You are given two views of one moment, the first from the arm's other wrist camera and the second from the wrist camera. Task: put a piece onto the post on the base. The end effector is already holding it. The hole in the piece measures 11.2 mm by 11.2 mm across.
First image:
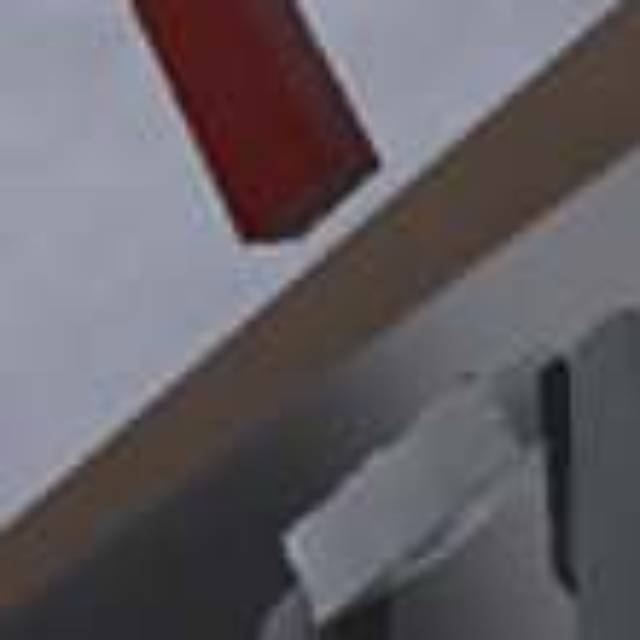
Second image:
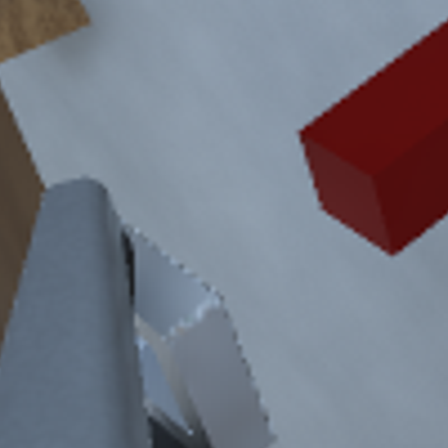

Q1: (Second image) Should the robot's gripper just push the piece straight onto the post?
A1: Yes. It's lined up and straight, so slide it straight on.
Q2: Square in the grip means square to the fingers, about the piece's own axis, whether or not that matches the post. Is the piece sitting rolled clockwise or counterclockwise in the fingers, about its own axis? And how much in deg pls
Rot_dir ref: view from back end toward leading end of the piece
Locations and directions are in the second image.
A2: 0.0°
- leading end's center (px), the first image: [430, 434]
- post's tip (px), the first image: [315, 205]
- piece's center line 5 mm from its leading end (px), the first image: [465, 505]
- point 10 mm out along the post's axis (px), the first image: [376, 327]
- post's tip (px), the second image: [345, 194]
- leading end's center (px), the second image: [184, 318]
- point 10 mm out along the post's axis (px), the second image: [257, 262]
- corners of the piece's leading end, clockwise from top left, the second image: [89, 193], [223, 295], [279, 443], [152, 337]
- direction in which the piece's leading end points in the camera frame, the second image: [0.77, -0.58, 0.25]
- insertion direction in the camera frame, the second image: [0.77, -0.58, 0.25]
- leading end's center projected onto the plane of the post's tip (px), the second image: [345, 194]
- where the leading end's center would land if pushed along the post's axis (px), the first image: [315, 205]
